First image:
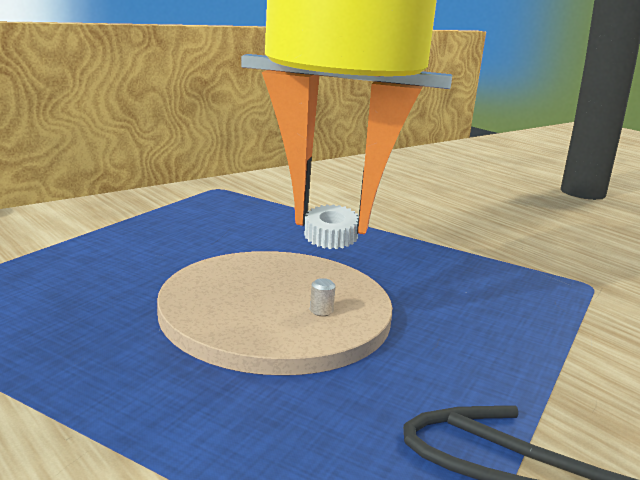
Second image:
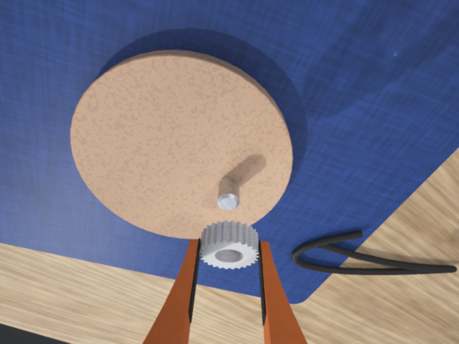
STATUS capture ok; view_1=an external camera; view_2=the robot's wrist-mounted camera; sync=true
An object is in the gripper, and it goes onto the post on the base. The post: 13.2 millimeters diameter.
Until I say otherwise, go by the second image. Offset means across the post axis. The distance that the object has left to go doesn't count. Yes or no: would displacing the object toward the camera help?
No

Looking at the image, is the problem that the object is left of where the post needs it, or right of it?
It's right of it.

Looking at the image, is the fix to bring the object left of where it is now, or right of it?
The fix is to bring it left.

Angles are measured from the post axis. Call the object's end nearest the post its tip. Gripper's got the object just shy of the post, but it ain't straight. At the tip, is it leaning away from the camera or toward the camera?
Toward

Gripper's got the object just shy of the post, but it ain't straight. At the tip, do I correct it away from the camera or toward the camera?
Away

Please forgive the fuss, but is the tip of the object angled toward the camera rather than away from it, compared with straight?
Yes
